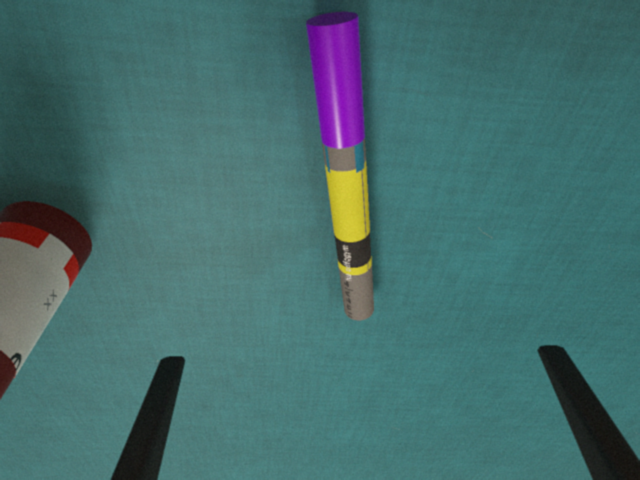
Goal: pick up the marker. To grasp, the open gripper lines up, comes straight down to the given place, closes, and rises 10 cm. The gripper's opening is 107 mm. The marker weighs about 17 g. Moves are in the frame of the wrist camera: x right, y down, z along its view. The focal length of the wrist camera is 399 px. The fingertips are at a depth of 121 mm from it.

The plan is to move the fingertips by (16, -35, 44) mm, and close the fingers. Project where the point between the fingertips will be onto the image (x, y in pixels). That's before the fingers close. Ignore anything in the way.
(389, 239)

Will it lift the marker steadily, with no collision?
No

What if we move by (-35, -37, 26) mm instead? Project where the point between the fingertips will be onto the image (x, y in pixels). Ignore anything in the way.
(258, 233)

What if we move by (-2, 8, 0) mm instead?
(353, 380)

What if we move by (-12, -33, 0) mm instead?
(321, 243)

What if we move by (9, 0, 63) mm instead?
(365, 313)

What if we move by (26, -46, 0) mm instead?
(447, 201)

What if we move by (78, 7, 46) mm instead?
(536, 340)
